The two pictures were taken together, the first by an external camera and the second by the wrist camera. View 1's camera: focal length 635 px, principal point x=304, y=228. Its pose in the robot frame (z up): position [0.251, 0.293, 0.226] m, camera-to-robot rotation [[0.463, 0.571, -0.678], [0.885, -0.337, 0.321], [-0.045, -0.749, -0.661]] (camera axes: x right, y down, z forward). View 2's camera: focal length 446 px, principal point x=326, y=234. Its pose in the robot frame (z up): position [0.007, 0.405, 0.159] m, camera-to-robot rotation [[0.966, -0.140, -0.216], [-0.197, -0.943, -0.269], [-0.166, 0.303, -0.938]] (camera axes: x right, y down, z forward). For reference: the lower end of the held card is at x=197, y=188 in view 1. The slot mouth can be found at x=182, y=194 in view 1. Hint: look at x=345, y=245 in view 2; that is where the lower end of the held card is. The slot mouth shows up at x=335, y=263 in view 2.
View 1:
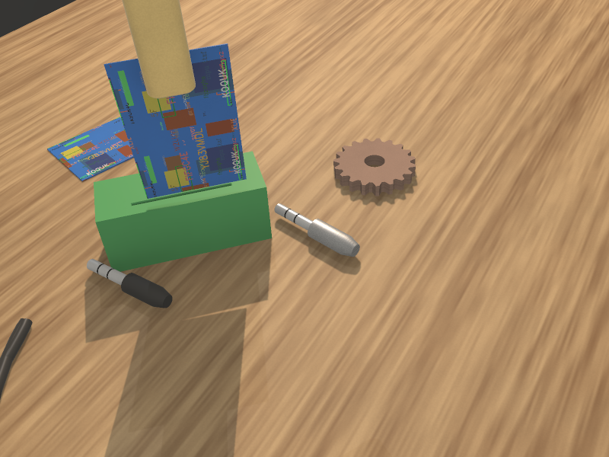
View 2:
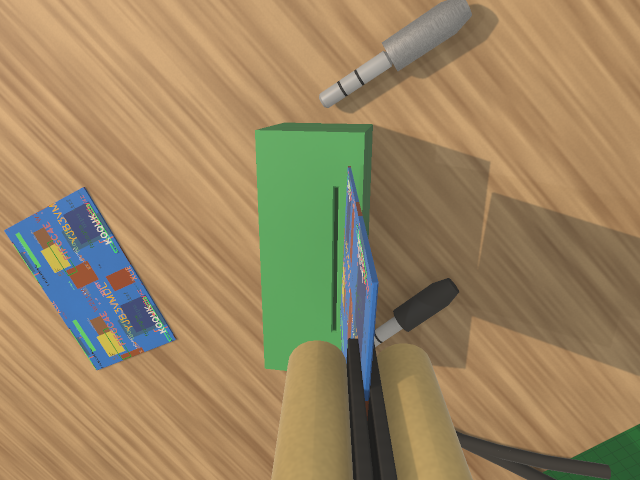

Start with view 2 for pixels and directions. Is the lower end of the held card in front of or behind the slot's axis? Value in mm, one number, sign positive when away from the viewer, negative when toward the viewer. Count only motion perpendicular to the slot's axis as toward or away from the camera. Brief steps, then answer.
View 2: tip at x=345, y=245, slot at x=335, y=263
View 1: tip at x=197, y=188, slot at x=182, y=194
Let g be the gap along the axis, d the offset away from view 2's camera, and s the offset to the right in view 2
s ≈ 0.8 mm
In view 2 it looks -6.9 mm out along the axis: 0.39 g + 0.92 d - 0.01 s = -6.9
In view 1 it looks 1.3 mm out along the axis: 0.8 g + 0.2 d - 0.57 s = 1.3
Solving: g = 4.6 mm, d = -9.4 mm
Final answer: -9.4
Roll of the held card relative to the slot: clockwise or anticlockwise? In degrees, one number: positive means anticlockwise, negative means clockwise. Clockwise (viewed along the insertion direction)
-2
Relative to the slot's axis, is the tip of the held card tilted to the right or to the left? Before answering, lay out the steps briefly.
Tip at x=345, y=245
50 mm back along its center line: x=352, y=321
If it were straight, that would be at x=317, y=315
The difference has a component of 34.4 px to the right
At about 4.32 px/mm, that's 34.4 / 4.32 = 8.0 mm
Its tail end leans asin(8.0 / 50) = 9° that way, so its tip points to the left
Final answer: left
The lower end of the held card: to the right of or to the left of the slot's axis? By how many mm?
0.8 mm right
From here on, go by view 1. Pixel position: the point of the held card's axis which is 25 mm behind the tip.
x=189, y=155
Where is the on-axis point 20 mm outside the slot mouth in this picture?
x=175, y=164
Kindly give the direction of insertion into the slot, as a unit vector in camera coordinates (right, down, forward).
[0.05, 0.75, 0.66]
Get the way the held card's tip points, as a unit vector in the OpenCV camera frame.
[0.02, 0.63, 0.77]
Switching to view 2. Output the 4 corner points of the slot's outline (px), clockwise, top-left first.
x=334, y=190, x=338, y=190, x=336, y=329, x=332, y=328
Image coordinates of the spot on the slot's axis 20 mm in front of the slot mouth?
x=325, y=286
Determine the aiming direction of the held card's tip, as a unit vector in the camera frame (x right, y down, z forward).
[0.01, -0.33, 0.94]
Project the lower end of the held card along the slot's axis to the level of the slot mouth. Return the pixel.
x=346, y=241
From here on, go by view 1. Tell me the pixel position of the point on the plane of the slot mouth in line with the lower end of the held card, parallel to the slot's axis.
x=198, y=195
